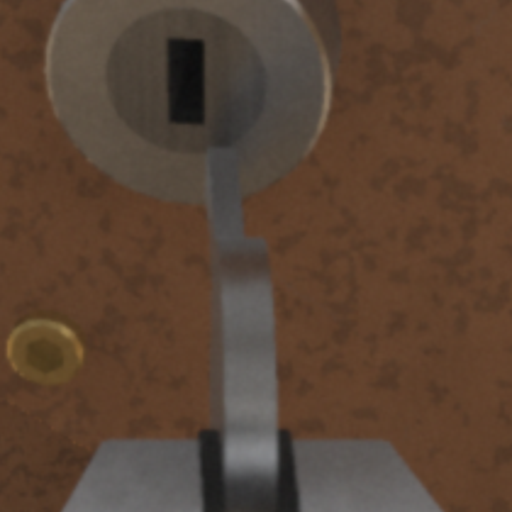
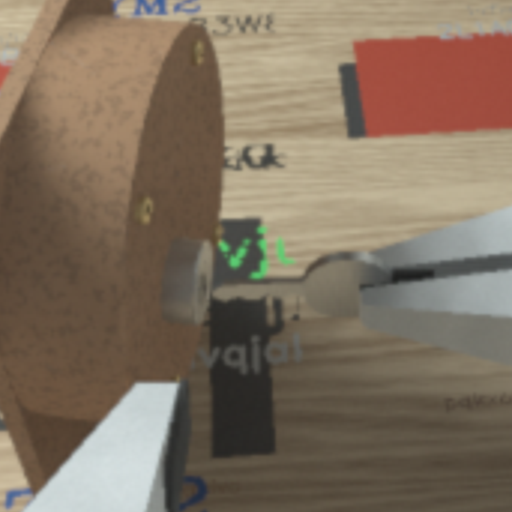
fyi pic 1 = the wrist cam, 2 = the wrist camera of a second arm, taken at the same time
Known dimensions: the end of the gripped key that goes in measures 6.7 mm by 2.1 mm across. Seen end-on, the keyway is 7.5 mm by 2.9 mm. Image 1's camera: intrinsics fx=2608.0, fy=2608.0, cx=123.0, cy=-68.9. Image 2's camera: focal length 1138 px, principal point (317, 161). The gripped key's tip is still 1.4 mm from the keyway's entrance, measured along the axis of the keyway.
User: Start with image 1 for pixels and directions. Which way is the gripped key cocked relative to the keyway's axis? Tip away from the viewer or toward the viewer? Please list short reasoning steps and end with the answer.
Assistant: Tip at (219, 167)
30 mm back along its center line: (236, 376)
If it were straight, that would be at (157, 381)
The difference has a component of 25.0 px toward the viewer
At about 12.37 px/mm, that's 25.0 / 12.37 = 2.0 mm
Its rear end leans asin(2.0 / 30) = 4° that way, so its tip points away from the viewer
Answer: Away
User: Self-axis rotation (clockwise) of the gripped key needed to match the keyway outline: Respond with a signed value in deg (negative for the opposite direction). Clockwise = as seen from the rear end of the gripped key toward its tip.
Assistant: -1
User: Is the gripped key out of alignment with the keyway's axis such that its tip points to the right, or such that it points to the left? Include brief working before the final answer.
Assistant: Tip at (219, 167)
30 mm back along its center line: (236, 376)
If it were straight, that would be at (157, 381)
The difference has a component of 73.6 px to the right
At about 14.88 px/mm, that's 73.6 / 14.88 = 4.9 mm
Its rear end leans asin(4.9 / 30) = 9° that way, so its tip points to the left
Answer: Left
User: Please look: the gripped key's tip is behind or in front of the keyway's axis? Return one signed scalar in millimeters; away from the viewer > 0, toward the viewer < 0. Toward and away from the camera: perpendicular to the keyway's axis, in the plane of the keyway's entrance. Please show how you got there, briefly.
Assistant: Image 1: tip at (219, 167), keyway at (186, 81)
Image 2: tip at (212, 291), keyway at (203, 283)
Let g be the gap along the axis, d the offset away from image 1's camera, and s the offset to the right in image 1
s ≈ 4.5 mm
In image 1 it looks 5.5 mm out along the axis: 0.48 g + 0.88 d - 0.02 s = 5.5
In image 2 it looks 2.7 mm out along the axis: 0.98 g + 0.12 d + 0.16 s = 2.7
Solving: g = 1.3 mm, d = 5.6 mm
Answer: 5.6
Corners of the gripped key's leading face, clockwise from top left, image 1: (206, 156), (233, 156), (233, 179), (205, 179)
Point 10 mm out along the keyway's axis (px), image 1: (165, 142)
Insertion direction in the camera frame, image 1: [0.17, -0.40, 0.90]
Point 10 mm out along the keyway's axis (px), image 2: (240, 287)
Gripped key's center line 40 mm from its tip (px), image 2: (361, 284)
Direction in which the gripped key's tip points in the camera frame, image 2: [-1.00, 0.04, 0.00]
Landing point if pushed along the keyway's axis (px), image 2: (207, 290)
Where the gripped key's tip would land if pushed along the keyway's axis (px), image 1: (222, 159)
